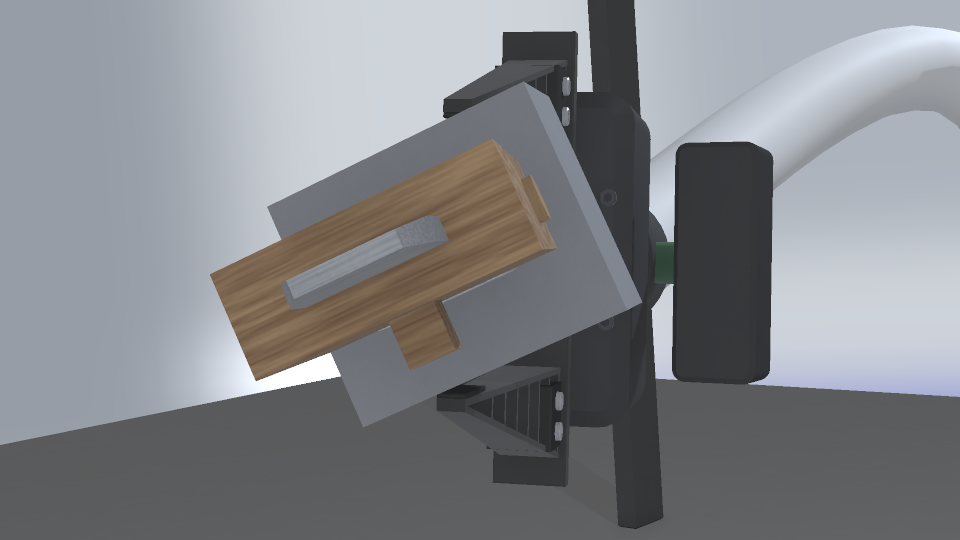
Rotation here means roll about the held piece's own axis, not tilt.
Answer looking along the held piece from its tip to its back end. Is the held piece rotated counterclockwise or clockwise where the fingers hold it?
counterclockwise
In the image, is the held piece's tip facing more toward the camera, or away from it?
toward
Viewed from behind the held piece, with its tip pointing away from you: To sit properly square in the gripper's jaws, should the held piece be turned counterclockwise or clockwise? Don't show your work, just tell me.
counterclockwise
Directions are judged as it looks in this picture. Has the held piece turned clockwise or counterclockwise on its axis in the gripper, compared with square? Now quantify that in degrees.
26° counterclockwise
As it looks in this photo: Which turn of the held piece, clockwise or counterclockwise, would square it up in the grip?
clockwise
